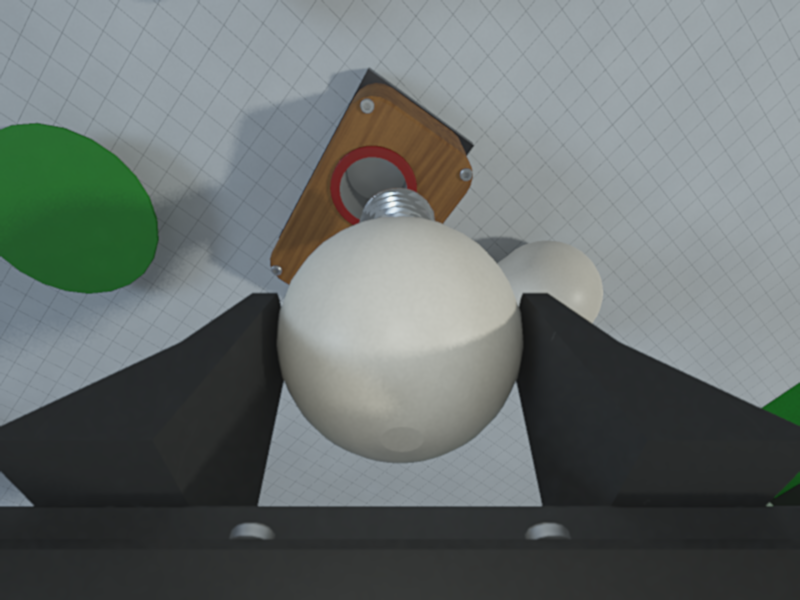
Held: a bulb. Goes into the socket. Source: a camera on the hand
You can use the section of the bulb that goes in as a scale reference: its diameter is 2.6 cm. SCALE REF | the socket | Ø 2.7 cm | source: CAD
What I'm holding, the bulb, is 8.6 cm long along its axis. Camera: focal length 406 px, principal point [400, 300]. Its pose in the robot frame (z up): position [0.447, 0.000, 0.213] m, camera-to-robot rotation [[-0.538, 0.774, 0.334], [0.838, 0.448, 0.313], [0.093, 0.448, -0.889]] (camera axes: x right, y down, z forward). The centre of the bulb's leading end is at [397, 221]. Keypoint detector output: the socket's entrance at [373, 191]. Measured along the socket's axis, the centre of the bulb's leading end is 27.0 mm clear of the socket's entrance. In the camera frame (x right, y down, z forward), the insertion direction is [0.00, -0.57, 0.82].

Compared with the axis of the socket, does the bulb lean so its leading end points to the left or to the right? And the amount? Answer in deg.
1 degree left
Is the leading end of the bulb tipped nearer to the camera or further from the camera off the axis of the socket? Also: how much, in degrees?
3 degrees nearer
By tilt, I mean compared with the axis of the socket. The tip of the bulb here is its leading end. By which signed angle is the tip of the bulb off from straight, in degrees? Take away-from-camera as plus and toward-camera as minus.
-3°
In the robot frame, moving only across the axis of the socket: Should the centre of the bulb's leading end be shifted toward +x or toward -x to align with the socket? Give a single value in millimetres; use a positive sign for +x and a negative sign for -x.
4.6
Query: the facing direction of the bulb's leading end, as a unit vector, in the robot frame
[-0.20, -0.04, -0.98]
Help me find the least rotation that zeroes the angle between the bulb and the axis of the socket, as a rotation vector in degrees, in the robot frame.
[2, -2, 0]
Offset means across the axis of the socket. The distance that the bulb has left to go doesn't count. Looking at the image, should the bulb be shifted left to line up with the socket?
Yes
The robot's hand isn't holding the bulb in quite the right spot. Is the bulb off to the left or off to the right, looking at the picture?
It's off to the right.
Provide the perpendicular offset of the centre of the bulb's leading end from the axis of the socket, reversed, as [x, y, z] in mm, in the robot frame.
[4.6, -8.5, -0.8]
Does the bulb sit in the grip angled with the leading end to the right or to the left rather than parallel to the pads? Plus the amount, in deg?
1 degree left
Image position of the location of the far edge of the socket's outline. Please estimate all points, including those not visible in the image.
[371, 222]
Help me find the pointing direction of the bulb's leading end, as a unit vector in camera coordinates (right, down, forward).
[-0.01, -0.61, 0.79]
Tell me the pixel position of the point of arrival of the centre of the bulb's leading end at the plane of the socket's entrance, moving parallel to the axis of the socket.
[397, 193]
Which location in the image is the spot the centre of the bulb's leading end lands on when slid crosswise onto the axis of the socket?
[369, 219]
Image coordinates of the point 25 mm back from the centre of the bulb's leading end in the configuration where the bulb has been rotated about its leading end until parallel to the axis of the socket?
[397, 256]
